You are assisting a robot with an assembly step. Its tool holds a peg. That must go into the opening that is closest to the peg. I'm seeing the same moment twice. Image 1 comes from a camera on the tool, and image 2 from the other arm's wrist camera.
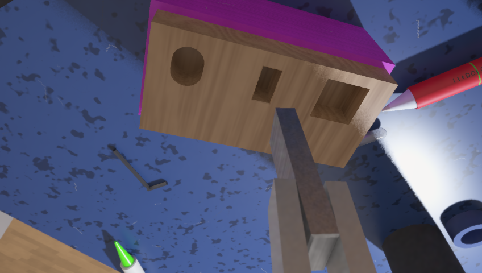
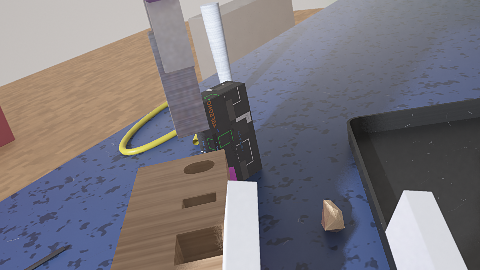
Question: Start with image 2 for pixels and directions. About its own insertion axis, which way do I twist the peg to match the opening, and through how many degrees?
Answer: Clockwise, through 11 degrees.

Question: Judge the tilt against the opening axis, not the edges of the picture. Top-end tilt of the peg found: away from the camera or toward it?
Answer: The top end is tilted 3° toward the camera.

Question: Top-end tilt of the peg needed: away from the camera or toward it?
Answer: The top end needs tilting 3° away from the camera.

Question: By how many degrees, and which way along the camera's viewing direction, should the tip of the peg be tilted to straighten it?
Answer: 3° toward the camera

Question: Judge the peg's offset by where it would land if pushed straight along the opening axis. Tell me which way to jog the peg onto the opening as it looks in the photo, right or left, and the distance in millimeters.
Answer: Left, 6.0 millimeters

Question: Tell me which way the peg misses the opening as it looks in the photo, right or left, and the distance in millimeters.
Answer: Right, 6.0 millimeters
